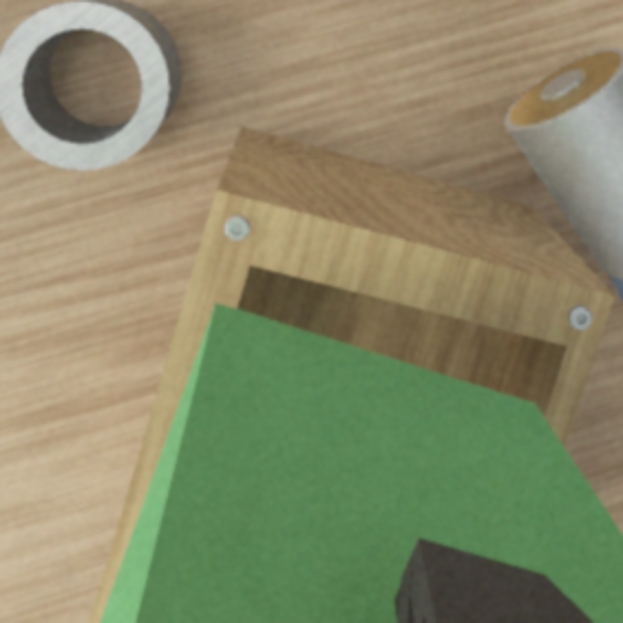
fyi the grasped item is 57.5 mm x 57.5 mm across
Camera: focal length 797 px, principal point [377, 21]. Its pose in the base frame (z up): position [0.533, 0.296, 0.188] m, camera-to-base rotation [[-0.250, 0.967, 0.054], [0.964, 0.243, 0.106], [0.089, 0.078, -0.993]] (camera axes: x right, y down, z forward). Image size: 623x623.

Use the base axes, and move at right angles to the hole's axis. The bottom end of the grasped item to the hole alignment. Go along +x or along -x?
-x
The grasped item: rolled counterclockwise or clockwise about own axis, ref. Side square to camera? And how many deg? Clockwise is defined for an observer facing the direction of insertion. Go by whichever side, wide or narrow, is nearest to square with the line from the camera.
Clockwise, 24°
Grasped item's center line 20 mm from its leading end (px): [327, 604]
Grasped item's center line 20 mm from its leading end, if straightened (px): [323, 616]
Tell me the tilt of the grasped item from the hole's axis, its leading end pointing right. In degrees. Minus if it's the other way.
-2
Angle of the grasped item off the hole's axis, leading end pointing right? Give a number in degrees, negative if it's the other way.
-2
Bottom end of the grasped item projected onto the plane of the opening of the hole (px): [319, 459]
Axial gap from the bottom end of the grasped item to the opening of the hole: 15.7 mm
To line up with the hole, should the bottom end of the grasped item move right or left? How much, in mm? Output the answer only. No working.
Right, 8.3 mm
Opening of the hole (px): [364, 461]
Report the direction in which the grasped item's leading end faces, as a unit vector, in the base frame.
[0.09, 0.00, -1.00]
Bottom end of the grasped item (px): [320, 518]
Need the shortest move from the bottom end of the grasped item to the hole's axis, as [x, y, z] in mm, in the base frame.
[-1.2, 8.3, 0.0]
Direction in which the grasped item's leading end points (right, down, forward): [-0.12, 0.01, 0.99]
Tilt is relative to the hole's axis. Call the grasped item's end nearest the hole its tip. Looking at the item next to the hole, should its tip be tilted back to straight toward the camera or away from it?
Its tip should be tilted back toward the camera.
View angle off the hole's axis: 34°
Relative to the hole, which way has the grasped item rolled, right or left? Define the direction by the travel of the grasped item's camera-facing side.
Right
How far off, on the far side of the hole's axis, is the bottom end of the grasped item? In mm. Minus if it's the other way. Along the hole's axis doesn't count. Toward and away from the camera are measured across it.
-1.5
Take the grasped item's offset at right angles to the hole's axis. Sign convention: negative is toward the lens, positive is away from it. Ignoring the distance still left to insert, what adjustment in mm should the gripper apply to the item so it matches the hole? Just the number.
1.5
